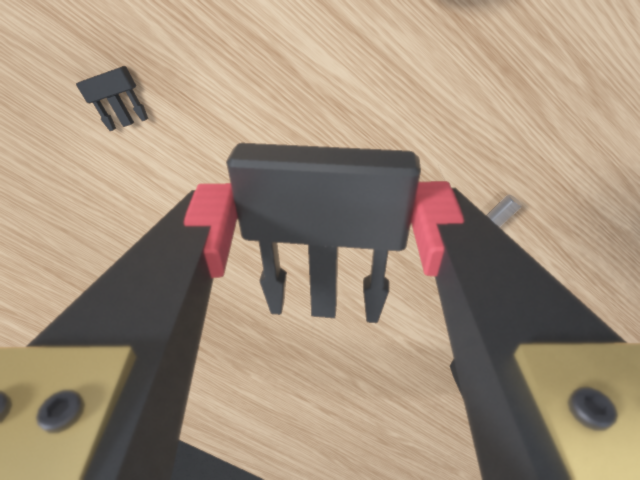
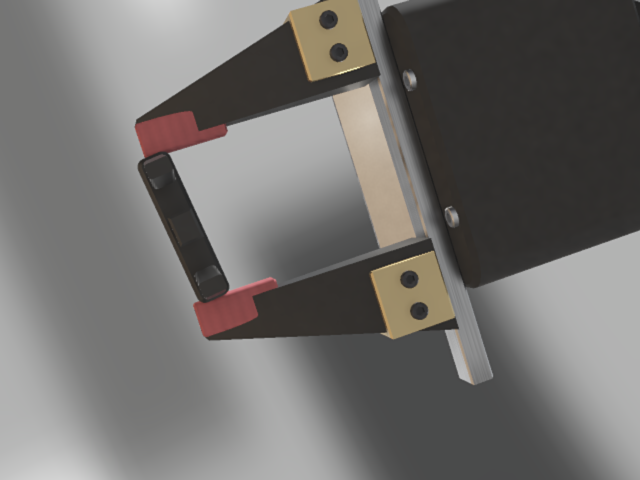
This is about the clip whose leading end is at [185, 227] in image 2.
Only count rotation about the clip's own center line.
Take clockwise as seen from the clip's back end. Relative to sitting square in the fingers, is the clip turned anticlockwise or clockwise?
clockwise

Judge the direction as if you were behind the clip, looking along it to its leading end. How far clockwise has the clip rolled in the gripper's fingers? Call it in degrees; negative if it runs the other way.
7

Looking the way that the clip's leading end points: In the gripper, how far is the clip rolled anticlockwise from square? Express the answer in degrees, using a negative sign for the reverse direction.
-7
